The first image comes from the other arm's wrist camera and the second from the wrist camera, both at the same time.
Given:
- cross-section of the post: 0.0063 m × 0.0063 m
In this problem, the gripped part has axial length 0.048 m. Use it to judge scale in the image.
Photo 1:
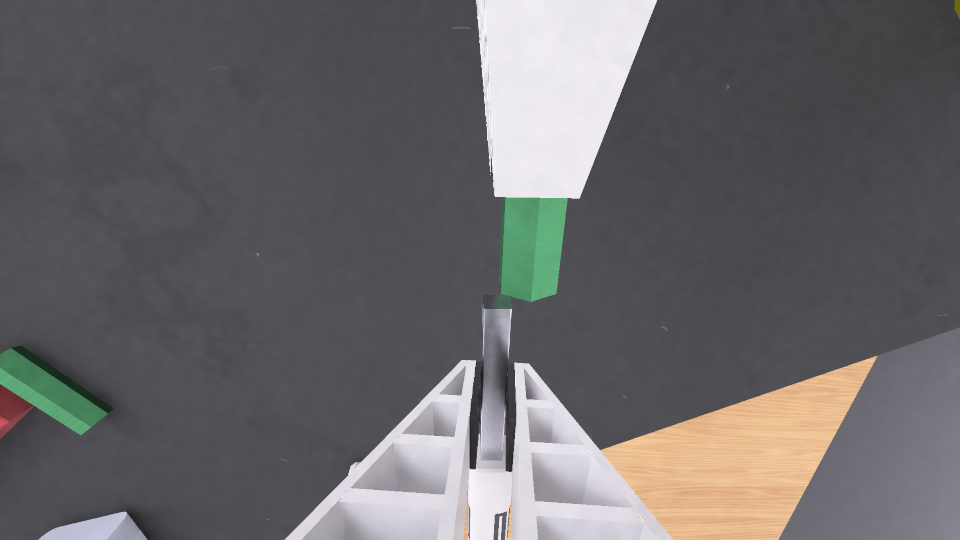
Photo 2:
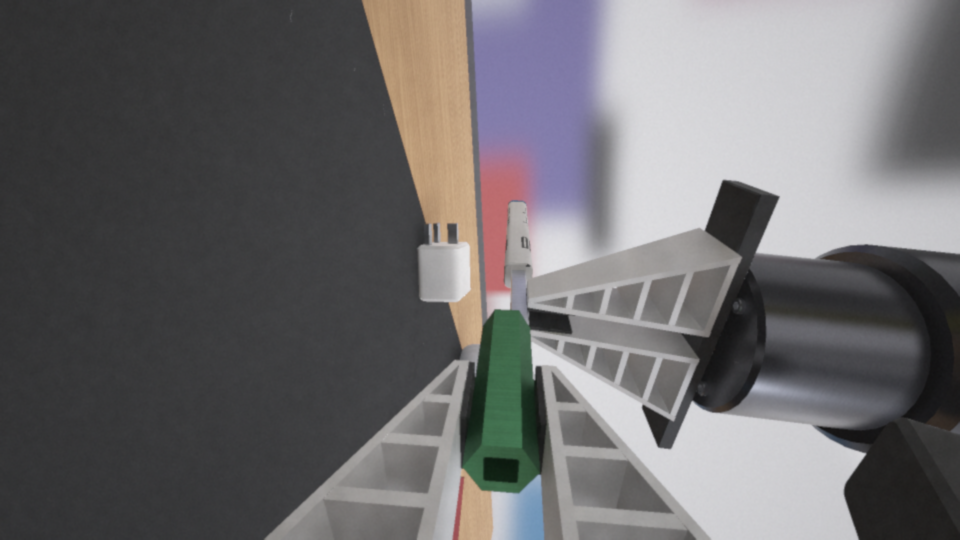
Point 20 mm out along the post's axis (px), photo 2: (520, 389)
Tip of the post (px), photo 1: (497, 301)
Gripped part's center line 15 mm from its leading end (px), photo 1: (531, 227)
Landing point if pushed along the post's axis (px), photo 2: (506, 324)
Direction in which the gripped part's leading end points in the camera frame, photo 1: [-0.02, 0.91, 0.42]
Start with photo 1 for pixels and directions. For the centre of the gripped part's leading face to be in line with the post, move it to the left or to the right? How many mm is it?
Left, 6.7 mm
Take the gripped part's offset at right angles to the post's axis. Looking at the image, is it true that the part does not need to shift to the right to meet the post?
Yes
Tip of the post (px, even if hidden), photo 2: (519, 343)
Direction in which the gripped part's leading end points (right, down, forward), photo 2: [0.08, -0.41, 0.91]
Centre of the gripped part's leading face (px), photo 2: (506, 326)
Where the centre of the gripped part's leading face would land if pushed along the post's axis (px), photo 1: (526, 292)
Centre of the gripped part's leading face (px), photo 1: (526, 287)
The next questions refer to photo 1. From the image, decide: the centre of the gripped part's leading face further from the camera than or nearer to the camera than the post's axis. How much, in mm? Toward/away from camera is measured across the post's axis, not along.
Further, 5.2 mm
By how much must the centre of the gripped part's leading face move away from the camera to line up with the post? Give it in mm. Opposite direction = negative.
-5.2
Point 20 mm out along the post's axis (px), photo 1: (500, 217)
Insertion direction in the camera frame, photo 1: [-0.02, 0.91, 0.42]
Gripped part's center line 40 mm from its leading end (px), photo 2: (502, 435)
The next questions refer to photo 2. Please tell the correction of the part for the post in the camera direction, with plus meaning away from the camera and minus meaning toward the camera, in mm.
+7.4 mm
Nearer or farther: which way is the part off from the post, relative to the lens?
Nearer
